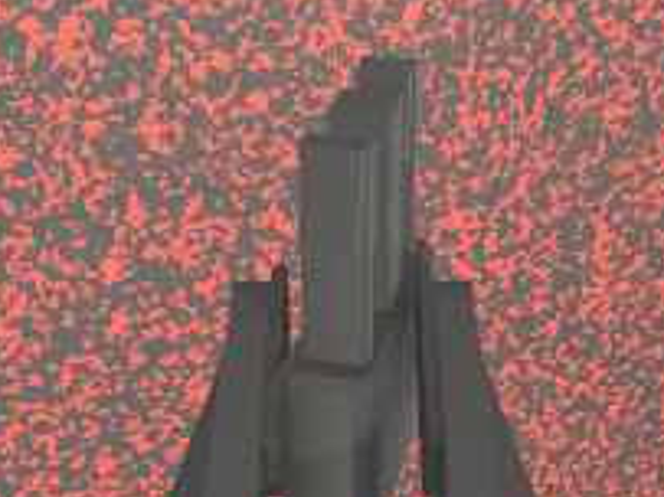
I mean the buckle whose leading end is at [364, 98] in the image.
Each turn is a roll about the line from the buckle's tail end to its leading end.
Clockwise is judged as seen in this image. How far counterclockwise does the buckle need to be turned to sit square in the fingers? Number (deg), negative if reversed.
13

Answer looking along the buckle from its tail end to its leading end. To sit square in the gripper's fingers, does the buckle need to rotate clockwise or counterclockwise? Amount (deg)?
clockwise, 13°
